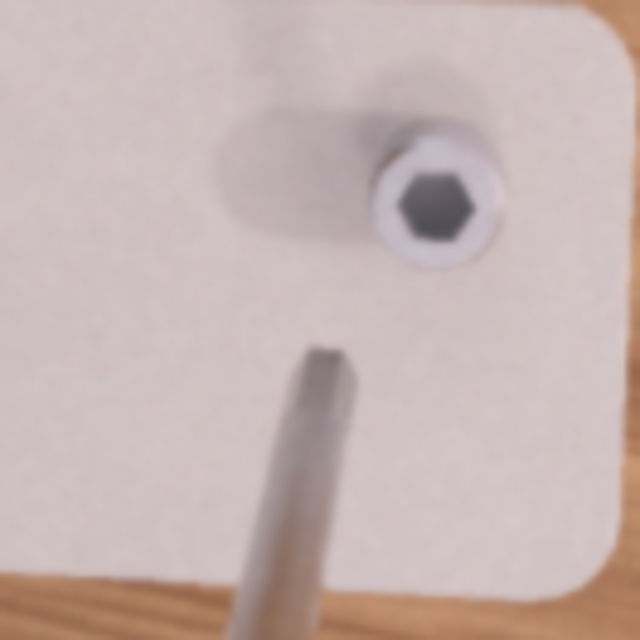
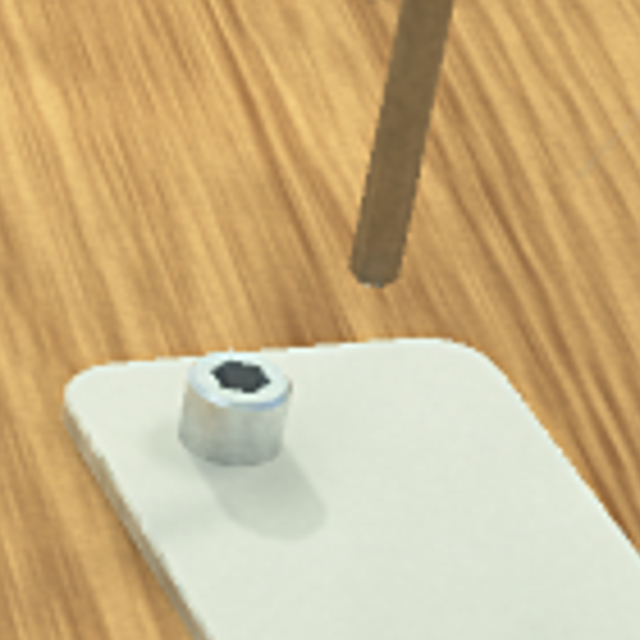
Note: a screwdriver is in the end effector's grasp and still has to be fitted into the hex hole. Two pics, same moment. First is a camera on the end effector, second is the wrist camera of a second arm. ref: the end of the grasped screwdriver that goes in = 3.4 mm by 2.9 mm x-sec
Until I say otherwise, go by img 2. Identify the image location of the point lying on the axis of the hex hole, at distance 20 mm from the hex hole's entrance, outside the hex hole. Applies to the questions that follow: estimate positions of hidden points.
(286, 127)

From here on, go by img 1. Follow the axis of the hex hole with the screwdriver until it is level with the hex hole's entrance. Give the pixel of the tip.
(338, 310)

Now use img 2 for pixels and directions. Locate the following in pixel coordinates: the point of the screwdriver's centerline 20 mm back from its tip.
(424, 16)

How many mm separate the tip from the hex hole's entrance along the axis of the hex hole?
11 mm

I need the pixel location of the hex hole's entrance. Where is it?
(240, 376)

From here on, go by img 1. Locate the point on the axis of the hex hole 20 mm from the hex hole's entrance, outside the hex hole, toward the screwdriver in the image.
(421, 320)

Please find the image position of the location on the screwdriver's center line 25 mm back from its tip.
(285, 562)

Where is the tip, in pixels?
(324, 375)

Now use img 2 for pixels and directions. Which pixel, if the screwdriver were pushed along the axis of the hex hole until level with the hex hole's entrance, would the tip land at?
(346, 409)

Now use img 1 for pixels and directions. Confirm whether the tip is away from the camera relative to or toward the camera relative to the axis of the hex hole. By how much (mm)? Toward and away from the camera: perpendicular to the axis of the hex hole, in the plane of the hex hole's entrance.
away, 6 mm

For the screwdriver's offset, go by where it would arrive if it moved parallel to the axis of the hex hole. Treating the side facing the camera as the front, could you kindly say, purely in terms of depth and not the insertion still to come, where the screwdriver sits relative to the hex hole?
Behind it

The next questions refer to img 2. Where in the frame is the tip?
(372, 276)

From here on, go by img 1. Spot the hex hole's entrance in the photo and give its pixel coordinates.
(436, 206)
